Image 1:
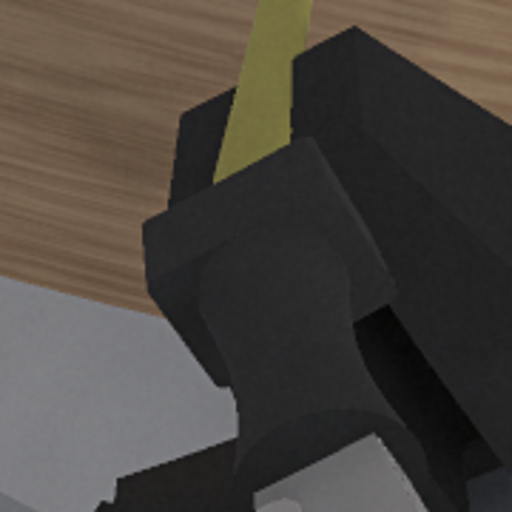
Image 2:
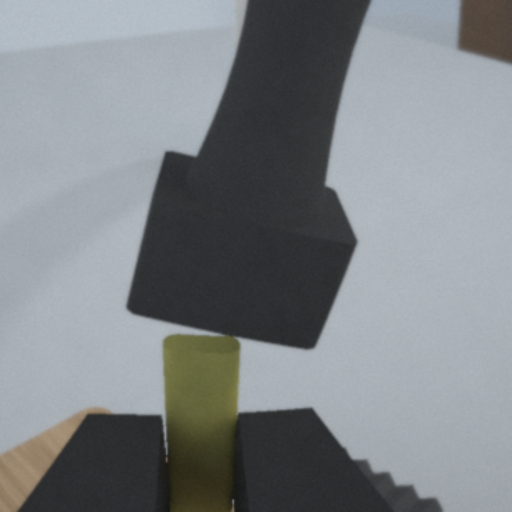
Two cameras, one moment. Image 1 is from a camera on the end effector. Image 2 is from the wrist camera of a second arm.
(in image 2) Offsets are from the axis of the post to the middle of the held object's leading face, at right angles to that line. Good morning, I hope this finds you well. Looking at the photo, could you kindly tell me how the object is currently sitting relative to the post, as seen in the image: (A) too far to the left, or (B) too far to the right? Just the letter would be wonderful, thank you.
B

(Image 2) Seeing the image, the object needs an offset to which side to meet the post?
The left

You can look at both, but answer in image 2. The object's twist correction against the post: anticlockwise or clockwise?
The twist correction is clockwise.

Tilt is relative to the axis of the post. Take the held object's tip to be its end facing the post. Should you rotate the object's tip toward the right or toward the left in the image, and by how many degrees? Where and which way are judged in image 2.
Toward the right, 14°
